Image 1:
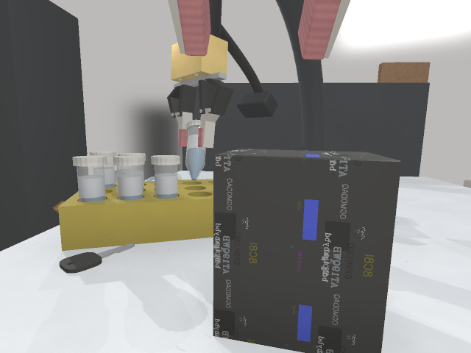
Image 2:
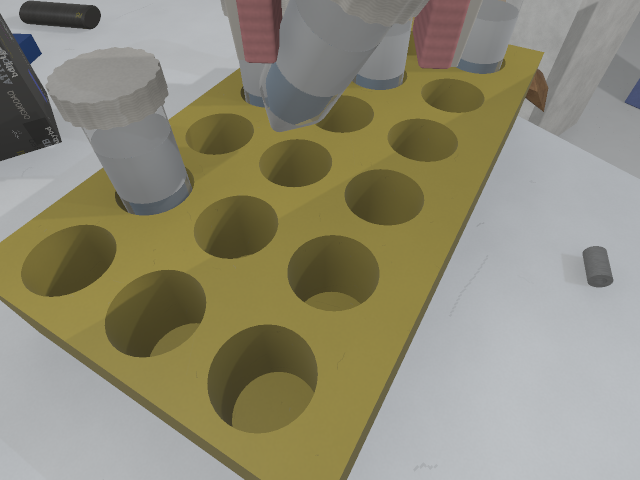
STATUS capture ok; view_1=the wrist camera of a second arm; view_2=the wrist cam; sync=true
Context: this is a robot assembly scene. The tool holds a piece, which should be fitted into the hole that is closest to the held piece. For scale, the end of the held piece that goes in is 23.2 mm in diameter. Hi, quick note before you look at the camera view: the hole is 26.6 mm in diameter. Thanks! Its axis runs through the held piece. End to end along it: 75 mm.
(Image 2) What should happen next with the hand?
Tilt the piece's top 19° left and 27° away from the camera, pivoting on its bottom. Shift the piece 5.1 mm right and 7.4 mm towards the camera. Then push it straight in.

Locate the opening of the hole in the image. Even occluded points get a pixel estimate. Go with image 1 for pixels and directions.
[195, 188]

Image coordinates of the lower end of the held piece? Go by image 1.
[193, 180]

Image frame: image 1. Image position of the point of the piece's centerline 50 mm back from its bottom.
[196, 142]

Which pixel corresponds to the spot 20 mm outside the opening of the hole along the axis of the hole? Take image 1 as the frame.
[195, 171]

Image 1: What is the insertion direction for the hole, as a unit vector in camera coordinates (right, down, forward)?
[-0.01, 0.99, 0.15]

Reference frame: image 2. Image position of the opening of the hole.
[295, 161]

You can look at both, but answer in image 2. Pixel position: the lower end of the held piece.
[278, 124]

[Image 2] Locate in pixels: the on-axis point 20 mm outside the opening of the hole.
[292, 114]

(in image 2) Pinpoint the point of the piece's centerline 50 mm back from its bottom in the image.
[333, 23]

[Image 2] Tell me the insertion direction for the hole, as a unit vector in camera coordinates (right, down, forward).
[0.01, 0.63, 0.78]

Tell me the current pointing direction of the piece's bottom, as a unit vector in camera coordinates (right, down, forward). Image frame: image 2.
[-0.36, 0.23, 0.90]

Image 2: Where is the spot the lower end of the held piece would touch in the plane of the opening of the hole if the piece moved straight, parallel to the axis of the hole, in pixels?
[280, 150]

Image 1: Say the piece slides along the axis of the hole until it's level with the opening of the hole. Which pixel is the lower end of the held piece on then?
[194, 189]
